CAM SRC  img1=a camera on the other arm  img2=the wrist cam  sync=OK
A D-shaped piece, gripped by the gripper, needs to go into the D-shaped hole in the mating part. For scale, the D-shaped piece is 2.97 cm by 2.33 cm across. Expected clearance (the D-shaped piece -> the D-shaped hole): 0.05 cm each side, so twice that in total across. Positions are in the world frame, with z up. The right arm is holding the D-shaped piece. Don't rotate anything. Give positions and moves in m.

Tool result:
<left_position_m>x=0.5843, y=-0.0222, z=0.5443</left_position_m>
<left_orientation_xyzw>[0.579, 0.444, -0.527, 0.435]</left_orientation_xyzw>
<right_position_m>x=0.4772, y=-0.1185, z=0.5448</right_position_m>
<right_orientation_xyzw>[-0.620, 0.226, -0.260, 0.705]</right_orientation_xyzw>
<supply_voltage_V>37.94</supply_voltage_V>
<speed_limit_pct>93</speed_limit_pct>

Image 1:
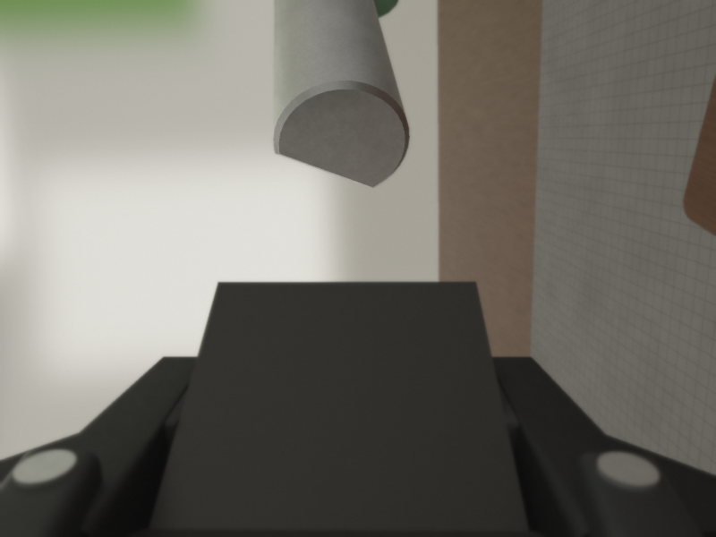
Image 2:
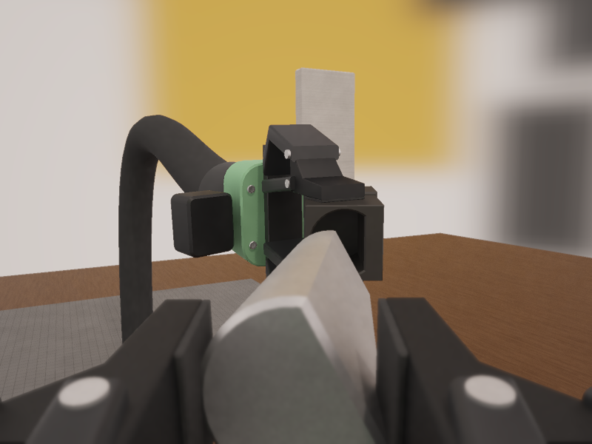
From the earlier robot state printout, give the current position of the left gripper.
x=0.5843, y=-0.0222, z=0.5443
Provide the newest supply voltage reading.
37.94 V
